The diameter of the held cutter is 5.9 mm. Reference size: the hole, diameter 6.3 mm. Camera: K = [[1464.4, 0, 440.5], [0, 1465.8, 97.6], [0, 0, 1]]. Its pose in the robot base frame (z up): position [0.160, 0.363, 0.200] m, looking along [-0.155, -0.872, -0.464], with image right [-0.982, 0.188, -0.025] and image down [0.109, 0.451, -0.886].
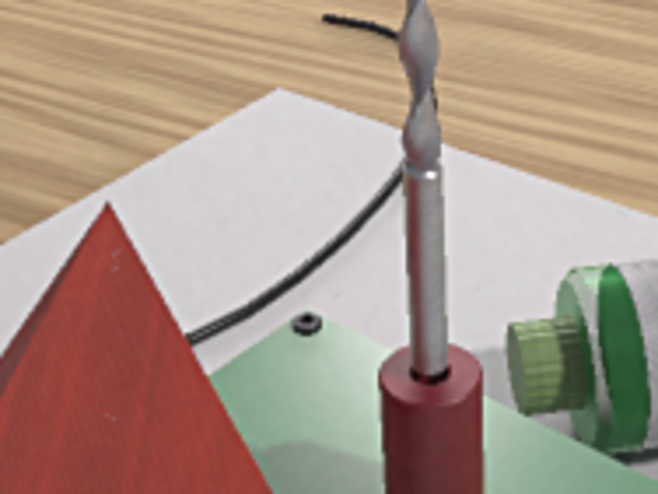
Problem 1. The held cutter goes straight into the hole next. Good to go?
Yes. It's lined up and straight, so slide it straight in.
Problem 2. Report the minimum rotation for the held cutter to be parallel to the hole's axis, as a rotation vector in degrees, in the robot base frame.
[0, 0, 0]
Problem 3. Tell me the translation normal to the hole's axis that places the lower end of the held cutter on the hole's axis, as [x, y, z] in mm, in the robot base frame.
[-0.1, -0.1, 0.0]
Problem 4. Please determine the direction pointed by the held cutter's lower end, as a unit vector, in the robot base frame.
[0.00, 0.00, -1.00]
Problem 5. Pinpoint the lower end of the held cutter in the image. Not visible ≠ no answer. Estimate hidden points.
(429, 365)
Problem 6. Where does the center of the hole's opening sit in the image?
(430, 371)
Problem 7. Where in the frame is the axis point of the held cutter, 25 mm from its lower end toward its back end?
(424, 231)
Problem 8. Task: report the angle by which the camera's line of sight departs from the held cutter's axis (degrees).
52.3°
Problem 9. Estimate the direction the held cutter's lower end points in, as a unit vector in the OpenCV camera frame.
[0.03, 0.89, 0.46]
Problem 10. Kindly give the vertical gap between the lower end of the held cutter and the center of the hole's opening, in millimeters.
1 mm
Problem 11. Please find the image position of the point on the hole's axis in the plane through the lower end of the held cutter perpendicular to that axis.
(430, 364)
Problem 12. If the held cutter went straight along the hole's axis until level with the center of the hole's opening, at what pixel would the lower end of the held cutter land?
(429, 372)
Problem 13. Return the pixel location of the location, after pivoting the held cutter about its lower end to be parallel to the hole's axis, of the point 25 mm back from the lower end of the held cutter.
(424, 231)
